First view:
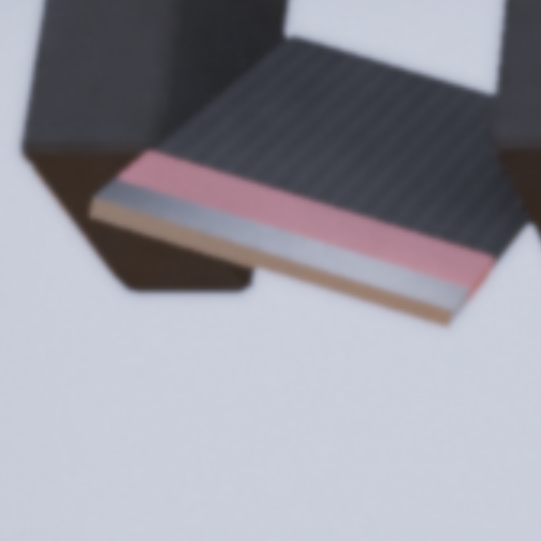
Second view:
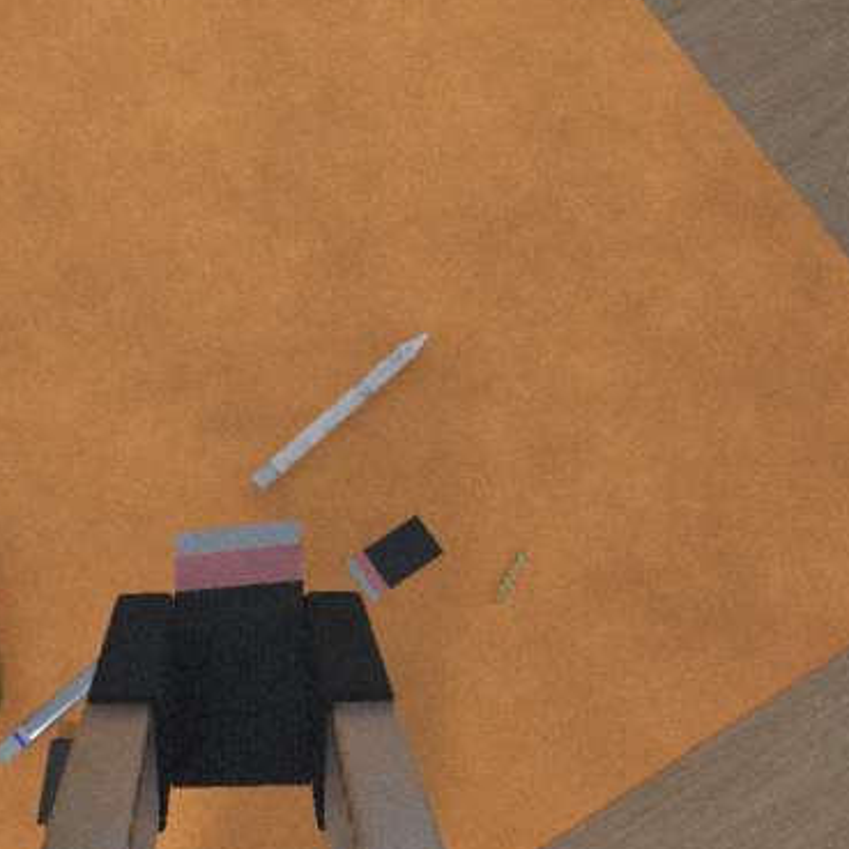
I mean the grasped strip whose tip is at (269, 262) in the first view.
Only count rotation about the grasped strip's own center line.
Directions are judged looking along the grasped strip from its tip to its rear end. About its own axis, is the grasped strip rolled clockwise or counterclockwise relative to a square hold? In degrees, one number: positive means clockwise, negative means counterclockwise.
18
